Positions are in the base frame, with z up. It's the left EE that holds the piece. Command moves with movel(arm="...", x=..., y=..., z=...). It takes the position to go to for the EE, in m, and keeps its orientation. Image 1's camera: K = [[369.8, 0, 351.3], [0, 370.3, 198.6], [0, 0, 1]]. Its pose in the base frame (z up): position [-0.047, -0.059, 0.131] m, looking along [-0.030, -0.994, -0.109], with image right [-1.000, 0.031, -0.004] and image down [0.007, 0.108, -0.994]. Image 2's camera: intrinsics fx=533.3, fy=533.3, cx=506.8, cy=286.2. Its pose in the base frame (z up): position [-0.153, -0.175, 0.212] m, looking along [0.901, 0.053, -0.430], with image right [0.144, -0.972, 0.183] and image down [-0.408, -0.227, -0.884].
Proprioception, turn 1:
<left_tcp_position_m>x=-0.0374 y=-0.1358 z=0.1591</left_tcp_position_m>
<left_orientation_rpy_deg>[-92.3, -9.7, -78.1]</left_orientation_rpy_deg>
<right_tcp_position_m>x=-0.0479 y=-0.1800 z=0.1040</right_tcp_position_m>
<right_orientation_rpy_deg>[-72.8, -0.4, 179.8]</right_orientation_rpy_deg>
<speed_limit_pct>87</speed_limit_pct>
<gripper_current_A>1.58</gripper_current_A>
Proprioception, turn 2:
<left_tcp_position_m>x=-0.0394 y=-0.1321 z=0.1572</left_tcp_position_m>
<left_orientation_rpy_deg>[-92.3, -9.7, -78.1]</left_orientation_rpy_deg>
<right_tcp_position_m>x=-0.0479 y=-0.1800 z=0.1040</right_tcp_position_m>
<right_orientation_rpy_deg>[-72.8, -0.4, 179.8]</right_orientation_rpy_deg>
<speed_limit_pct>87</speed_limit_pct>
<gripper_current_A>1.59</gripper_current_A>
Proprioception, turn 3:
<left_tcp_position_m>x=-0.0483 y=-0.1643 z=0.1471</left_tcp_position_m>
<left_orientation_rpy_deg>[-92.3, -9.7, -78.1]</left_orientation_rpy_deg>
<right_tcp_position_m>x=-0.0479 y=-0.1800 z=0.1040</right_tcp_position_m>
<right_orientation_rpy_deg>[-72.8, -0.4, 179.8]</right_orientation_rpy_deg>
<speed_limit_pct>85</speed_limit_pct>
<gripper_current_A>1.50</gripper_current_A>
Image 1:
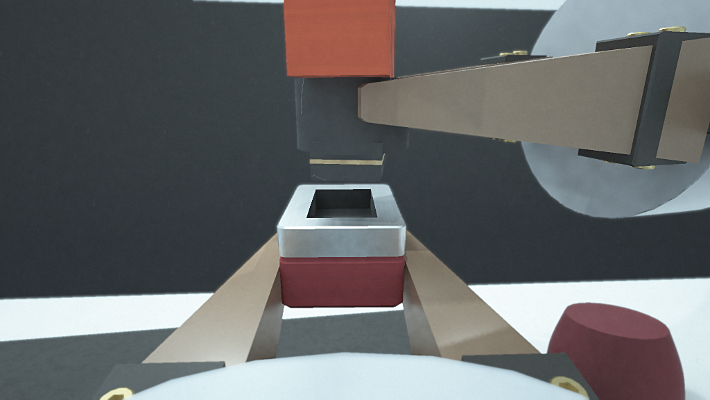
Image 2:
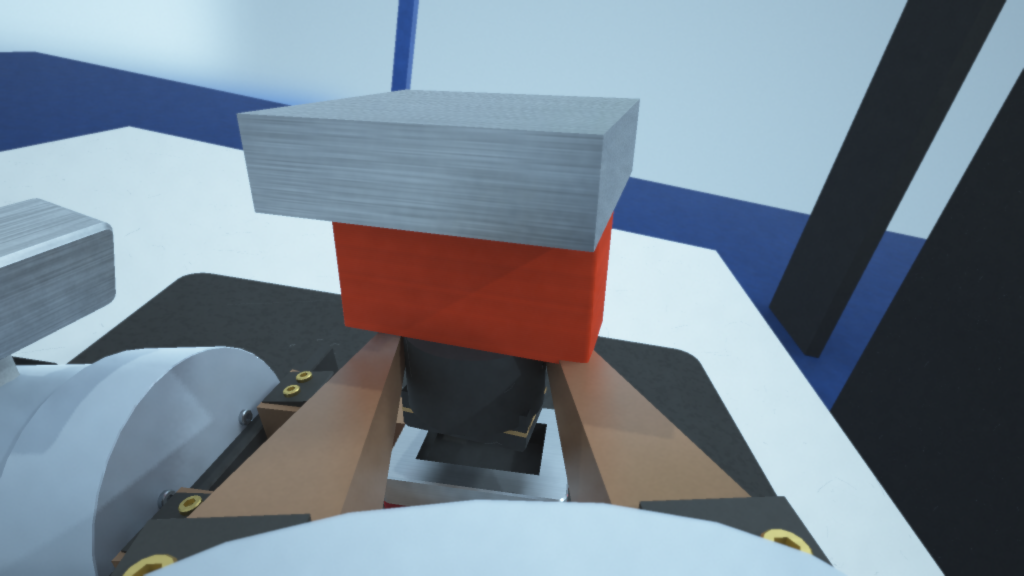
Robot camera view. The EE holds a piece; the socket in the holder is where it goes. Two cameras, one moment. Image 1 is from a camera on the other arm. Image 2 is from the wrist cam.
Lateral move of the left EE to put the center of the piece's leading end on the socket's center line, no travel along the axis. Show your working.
Now at x=-0.0483 y=-0.1643 z=0.1471
Move by x=0.0031 y=-0.0012 z=0.0002
x: -0.0483 + 0.0031 = -0.0452
y: -0.1643 - 0.0012 = -0.1655
z: 0.1471 + 0.0002 = 0.1473
=> movel(arm="left", x=-0.0452, y=-0.1655, z=0.1473)

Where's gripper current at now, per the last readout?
1.50 A
